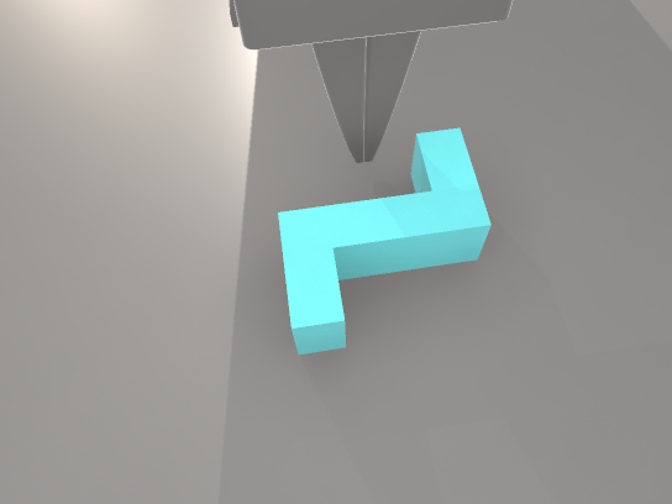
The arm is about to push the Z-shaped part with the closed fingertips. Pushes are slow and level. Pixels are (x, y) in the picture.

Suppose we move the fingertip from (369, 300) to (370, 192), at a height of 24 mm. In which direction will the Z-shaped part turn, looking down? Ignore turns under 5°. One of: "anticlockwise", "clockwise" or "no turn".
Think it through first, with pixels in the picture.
In the picture, it goes mostly up.
The center of mass is at (382, 237). Projected to the push's height, it's at (383, 226).
The push's line passes left of the center of mass.
Pushing up, left of the center of mass, turns it clockwise.
Answer: clockwise
